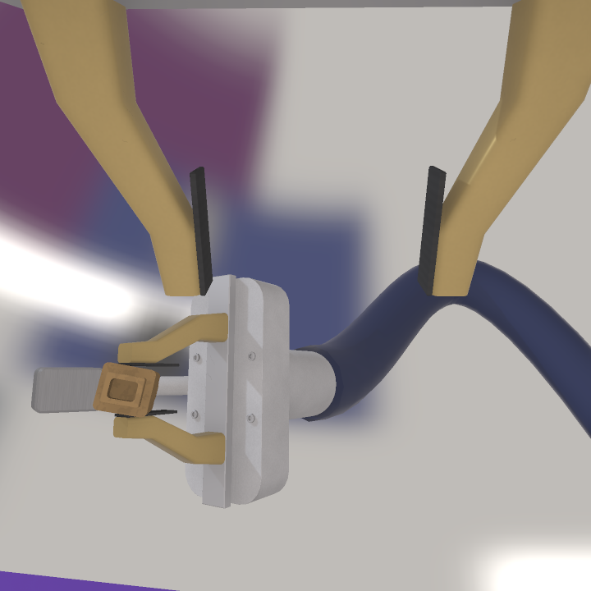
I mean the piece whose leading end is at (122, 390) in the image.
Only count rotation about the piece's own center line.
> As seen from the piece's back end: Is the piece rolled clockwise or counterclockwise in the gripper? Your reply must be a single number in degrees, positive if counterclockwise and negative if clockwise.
10.6
